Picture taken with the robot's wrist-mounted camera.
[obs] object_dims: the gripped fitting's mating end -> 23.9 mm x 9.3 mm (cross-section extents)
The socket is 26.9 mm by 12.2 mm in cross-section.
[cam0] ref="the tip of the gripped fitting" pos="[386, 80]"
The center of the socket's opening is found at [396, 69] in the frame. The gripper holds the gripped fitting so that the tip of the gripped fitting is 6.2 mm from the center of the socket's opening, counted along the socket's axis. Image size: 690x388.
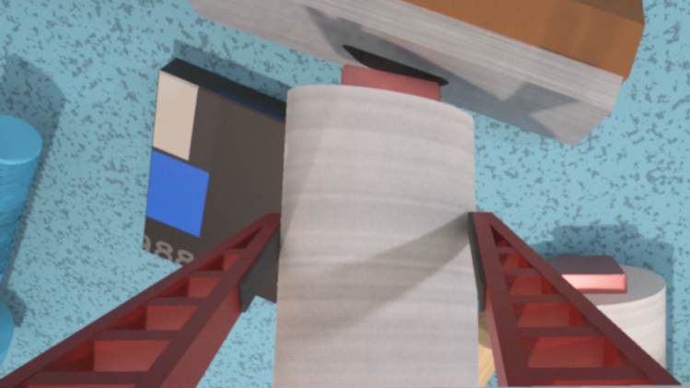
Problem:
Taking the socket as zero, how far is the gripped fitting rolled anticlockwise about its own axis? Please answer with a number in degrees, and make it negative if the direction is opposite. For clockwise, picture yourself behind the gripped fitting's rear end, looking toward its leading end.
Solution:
-25.4
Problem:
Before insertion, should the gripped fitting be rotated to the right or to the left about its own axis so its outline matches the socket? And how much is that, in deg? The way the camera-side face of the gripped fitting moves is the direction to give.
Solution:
25.4 degrees left
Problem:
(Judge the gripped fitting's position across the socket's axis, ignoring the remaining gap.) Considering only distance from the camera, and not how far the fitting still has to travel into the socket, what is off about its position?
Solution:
It is too close to the camera
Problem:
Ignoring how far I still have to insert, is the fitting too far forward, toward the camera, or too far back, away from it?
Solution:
It's too far forward.
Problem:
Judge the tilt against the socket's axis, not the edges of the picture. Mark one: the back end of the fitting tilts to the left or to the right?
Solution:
right
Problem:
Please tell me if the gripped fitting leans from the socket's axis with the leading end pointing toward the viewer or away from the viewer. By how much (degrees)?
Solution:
9.6 degrees away
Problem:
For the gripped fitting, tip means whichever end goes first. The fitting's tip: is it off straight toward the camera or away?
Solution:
Away, by 9.6°.
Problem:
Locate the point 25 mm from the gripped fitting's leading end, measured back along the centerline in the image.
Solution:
[384, 187]
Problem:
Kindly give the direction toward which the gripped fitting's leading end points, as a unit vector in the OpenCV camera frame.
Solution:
[-0.01, -0.97, 0.24]
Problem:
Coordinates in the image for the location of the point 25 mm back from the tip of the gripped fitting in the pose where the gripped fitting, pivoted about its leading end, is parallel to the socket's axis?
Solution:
[347, 183]
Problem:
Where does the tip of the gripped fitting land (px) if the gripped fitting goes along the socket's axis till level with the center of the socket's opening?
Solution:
[395, 56]
